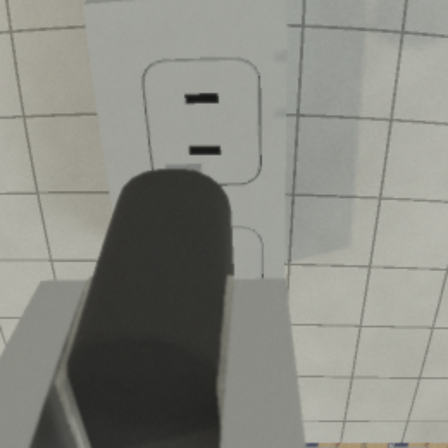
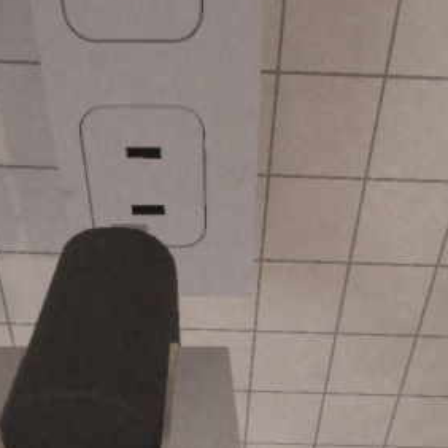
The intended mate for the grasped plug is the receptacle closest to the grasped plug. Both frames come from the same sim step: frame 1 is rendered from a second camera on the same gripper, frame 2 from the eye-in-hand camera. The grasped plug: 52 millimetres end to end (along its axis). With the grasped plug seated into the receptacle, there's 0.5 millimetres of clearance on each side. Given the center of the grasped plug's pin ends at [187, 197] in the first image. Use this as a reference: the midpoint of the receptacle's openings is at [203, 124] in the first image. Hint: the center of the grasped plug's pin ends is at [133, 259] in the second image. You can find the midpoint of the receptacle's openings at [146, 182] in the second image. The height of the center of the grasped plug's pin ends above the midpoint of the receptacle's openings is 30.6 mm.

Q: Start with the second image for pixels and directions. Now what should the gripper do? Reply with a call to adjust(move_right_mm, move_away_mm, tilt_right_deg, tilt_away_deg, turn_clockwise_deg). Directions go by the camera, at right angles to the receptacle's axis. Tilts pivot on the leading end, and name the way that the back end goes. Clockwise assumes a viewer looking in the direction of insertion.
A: adjust(-0.3, -0.1, 0, 0, 0)
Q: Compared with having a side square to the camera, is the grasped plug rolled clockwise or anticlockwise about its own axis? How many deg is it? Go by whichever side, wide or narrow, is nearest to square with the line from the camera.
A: anticlockwise, 15°
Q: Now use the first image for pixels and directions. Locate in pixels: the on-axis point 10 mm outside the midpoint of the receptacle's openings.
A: [198, 145]
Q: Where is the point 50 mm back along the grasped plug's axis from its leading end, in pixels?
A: [150, 413]
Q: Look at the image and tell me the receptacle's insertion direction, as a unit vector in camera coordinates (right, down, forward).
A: [0.00, -0.68, 0.74]
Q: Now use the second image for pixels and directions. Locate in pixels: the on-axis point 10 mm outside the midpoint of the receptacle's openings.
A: [141, 204]
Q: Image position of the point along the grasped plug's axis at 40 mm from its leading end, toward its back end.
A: [101, 417]
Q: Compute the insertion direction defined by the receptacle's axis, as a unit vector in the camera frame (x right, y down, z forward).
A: [0.00, -0.67, 0.74]
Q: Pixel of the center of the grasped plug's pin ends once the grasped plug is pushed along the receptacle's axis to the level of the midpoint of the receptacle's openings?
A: [147, 182]
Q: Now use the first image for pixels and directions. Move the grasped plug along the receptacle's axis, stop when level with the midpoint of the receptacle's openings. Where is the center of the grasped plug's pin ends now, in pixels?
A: [201, 124]
